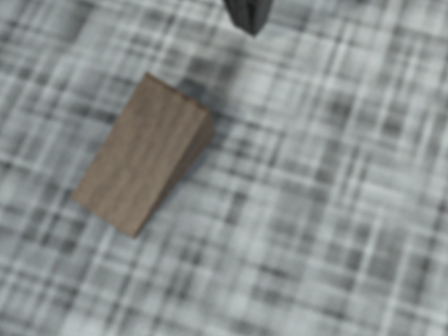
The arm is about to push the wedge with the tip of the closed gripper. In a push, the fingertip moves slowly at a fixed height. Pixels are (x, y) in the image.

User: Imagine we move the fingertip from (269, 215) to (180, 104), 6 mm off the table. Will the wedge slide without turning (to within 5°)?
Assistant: No.
